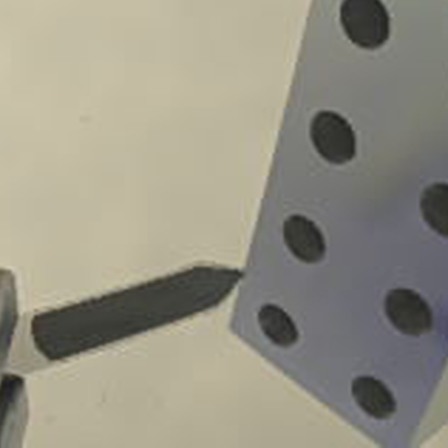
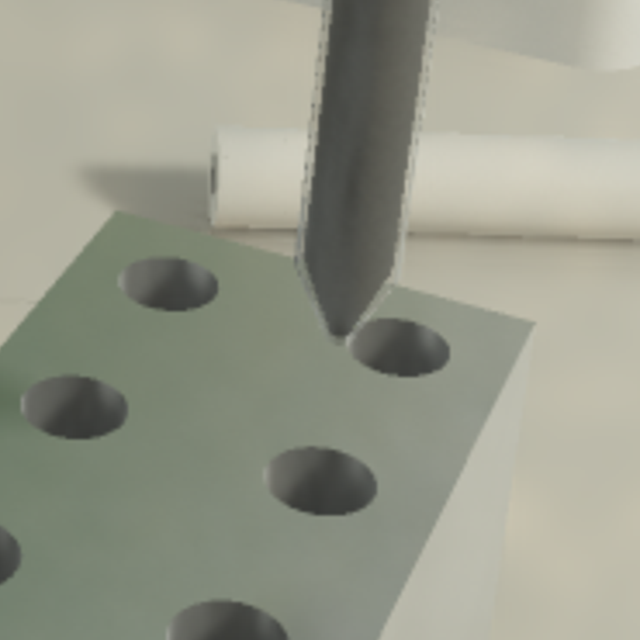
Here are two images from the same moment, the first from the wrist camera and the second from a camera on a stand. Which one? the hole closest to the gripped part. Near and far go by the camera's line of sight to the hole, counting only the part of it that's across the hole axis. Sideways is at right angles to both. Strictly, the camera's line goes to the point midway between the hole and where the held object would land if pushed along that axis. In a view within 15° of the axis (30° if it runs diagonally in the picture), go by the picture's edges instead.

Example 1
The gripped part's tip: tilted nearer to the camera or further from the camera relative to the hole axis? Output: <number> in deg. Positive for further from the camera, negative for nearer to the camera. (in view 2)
9.0
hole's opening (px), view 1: (303, 239)
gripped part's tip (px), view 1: (242, 273)
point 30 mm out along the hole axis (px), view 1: (189, 302)
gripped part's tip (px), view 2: (338, 336)
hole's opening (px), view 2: (320, 480)
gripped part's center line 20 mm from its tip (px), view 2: (359, 170)
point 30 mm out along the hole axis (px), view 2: (349, 214)
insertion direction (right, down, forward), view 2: [-0.04, 0.91, 0.40]
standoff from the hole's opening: 0.0167 m
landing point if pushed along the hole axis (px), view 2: (322, 480)
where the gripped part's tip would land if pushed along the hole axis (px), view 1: (303, 239)
